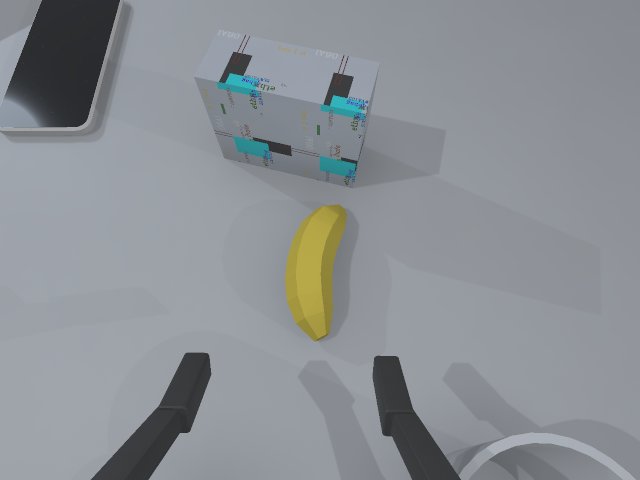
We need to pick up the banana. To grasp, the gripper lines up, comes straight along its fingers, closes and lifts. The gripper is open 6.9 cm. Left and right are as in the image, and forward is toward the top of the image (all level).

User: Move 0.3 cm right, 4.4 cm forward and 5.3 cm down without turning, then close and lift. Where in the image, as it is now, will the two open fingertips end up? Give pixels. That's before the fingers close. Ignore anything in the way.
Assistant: (246, 294) and (361, 296)

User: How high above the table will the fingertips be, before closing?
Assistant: 1.1 cm

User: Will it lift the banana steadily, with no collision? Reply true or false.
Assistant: true

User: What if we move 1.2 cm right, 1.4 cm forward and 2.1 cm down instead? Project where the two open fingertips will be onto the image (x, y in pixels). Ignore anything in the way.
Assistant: (249, 338) and (390, 341)

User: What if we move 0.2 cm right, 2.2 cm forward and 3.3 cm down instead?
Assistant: (234, 326) and (365, 328)

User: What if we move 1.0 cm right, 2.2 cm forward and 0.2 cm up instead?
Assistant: (238, 311) and (393, 314)

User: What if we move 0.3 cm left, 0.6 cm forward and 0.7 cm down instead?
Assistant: (209, 352) and (363, 355)

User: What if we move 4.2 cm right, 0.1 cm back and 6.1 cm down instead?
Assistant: (310, 375) and (431, 377)

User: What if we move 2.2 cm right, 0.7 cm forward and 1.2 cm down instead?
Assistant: (266, 350) and (416, 352)

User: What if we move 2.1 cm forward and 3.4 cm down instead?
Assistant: (230, 328) and (362, 331)
